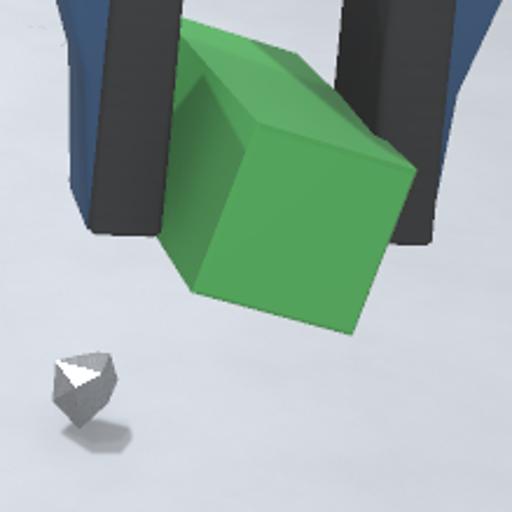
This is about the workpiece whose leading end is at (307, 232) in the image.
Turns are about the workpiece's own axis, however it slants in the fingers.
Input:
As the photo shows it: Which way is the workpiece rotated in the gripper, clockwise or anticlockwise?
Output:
Clockwise

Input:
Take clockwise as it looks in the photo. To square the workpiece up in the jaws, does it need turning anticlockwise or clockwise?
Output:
Anticlockwise
